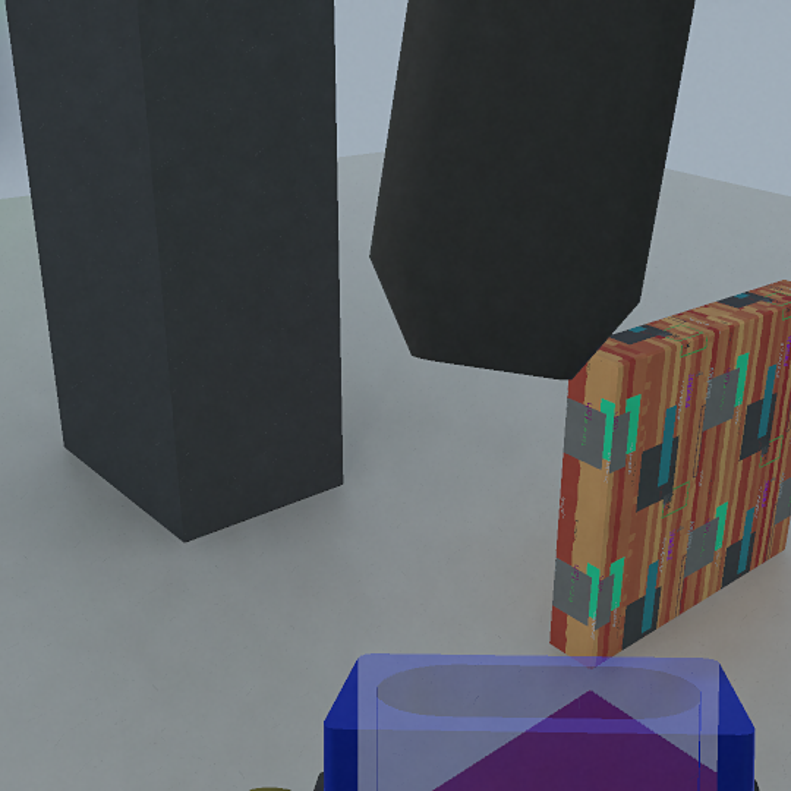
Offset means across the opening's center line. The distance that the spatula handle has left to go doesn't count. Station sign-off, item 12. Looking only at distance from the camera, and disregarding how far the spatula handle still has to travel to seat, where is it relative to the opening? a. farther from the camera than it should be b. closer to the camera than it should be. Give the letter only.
b
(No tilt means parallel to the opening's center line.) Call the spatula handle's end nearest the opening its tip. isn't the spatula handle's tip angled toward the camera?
no
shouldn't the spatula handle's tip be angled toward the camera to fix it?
yes
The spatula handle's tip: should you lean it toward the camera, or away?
toward
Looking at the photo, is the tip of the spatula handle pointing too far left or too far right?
It's pointing too far left.
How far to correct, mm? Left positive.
-2.3 mm
